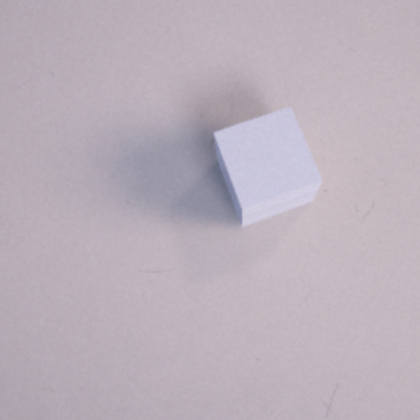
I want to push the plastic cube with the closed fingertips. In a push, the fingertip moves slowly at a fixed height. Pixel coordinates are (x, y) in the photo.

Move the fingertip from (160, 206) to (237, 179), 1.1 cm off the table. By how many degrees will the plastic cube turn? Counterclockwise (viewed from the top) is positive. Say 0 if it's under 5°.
0
